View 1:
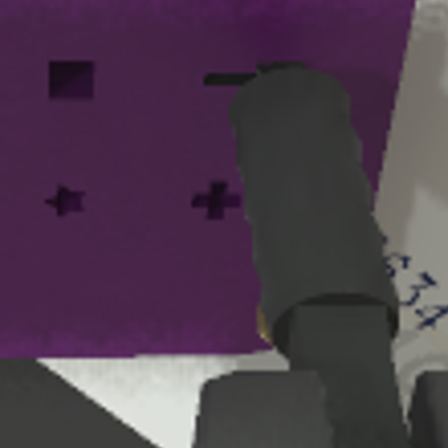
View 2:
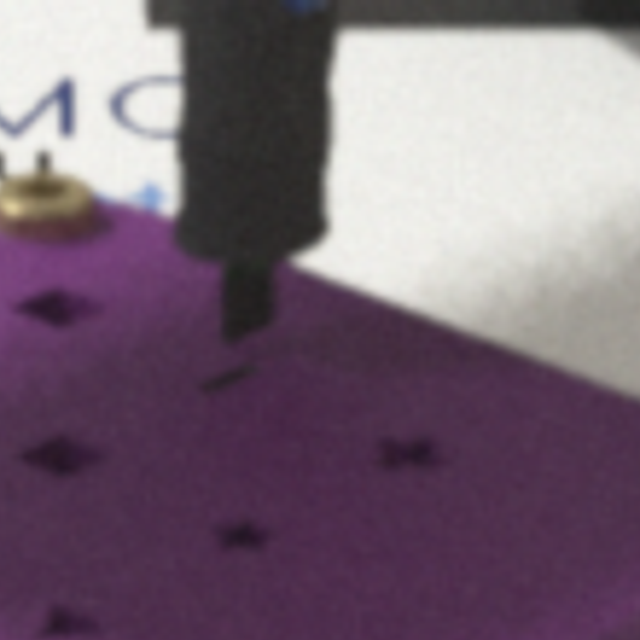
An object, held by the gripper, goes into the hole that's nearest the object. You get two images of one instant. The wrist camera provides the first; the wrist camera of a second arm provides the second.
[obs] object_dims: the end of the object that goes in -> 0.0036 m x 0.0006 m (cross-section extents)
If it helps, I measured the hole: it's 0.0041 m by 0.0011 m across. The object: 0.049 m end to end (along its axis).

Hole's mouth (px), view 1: (231, 79)
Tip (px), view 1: (279, 65)
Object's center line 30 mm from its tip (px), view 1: (339, 349)
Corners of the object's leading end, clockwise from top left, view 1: (256, 62), (303, 61), (302, 67), (255, 68)
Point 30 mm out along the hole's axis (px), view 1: (279, 362)
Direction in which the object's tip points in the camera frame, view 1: [-0.01, -0.72, 0.69]
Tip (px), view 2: (247, 333)
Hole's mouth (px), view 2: (229, 378)
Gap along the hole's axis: 0.7 mm
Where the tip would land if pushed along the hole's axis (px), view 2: (247, 347)
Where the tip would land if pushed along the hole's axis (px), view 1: (278, 59)
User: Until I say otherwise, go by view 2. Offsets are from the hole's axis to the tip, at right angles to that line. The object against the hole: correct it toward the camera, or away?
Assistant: toward the camera
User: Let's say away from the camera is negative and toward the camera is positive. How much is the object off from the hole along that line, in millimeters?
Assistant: -3.7 mm
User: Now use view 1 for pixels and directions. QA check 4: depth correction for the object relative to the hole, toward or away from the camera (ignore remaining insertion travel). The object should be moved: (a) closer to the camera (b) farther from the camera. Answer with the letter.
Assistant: b
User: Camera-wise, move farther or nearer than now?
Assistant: Farther
